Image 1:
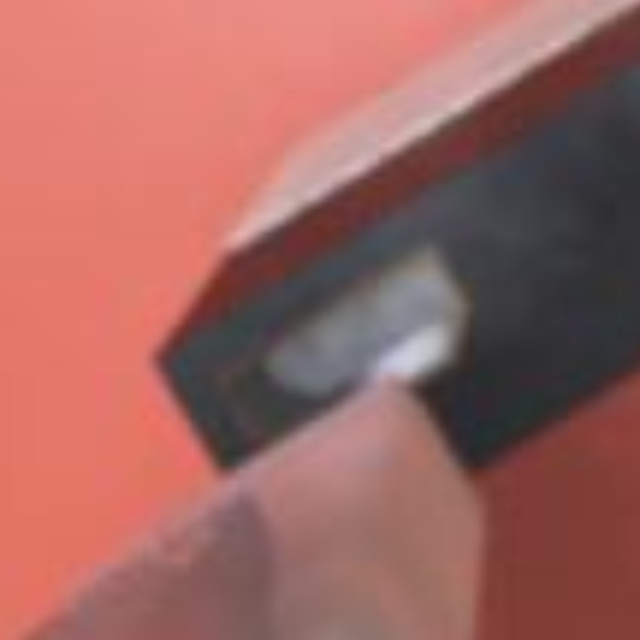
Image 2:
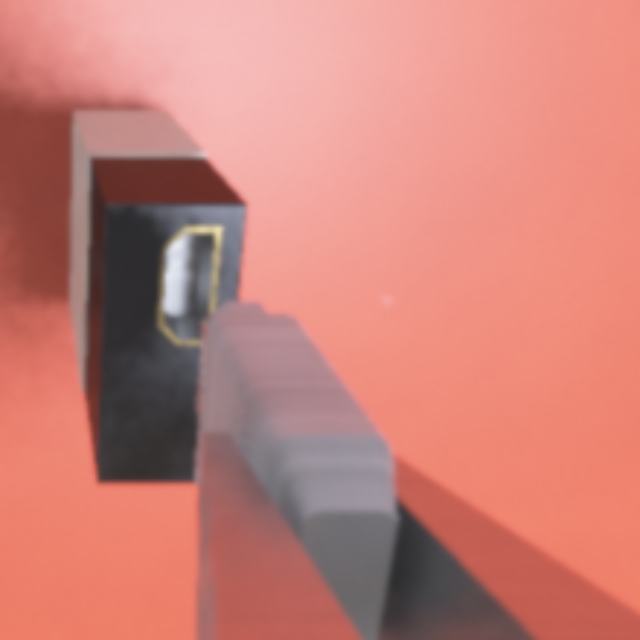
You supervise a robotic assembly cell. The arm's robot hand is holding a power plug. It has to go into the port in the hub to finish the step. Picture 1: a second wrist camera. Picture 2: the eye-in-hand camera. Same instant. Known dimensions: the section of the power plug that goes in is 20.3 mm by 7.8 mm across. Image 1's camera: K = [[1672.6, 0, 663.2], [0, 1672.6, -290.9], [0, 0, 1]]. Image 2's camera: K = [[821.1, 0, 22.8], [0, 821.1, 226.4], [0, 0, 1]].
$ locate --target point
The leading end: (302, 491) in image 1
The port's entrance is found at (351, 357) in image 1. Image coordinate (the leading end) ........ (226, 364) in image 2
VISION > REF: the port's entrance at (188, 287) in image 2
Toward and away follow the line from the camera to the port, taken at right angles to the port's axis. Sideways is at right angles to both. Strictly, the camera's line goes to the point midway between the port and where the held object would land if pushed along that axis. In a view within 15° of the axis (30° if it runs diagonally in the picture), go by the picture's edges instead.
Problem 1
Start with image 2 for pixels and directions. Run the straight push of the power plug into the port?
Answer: Yes. It's lined up and straight, so guide it straight in.
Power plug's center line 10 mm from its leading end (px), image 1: (280, 554)
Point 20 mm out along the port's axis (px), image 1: (318, 446)
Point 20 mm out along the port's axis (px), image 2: (213, 337)
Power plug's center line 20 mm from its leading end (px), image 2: (264, 443)
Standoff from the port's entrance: 28 mm
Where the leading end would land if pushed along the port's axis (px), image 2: (188, 288)
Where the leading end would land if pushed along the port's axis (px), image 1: (352, 357)
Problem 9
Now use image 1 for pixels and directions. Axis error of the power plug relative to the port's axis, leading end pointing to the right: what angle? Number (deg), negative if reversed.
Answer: 0
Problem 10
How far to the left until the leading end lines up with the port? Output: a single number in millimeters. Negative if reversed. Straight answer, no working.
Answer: 0
